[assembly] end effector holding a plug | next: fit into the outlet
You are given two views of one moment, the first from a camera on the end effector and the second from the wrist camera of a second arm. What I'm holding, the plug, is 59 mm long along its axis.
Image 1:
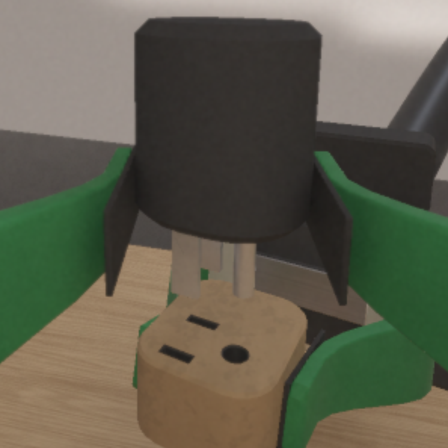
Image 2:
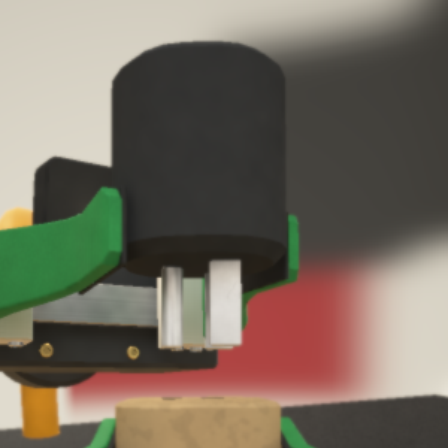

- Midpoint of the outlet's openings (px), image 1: (210, 344)
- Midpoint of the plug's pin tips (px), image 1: (218, 287)
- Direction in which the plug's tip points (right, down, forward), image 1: [-0.01, 0.98, 0.20]
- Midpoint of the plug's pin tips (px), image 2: (198, 348)
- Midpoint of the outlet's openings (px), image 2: (196, 398)
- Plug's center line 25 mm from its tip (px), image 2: (198, 235)
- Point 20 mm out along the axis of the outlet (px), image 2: (195, 311)
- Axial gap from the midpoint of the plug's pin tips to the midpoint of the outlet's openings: 11.3 mm
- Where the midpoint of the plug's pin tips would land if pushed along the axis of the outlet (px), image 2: (199, 399)
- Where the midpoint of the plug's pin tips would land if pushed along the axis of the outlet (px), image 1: (217, 332)
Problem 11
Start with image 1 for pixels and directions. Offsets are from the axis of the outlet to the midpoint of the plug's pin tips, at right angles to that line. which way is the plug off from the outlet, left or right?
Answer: right
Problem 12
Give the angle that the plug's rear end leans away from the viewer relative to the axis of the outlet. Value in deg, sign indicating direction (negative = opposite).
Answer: 0
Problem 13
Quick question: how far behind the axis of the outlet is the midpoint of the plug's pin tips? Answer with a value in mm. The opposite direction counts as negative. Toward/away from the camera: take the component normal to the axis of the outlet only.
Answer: +4.5
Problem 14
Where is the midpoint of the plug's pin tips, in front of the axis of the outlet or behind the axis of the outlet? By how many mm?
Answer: 4.5 mm behind
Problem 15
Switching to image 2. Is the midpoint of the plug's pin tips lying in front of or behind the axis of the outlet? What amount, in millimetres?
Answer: 4.6 mm in front
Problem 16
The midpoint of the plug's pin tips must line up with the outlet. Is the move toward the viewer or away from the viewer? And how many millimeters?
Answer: 4.6 mm away
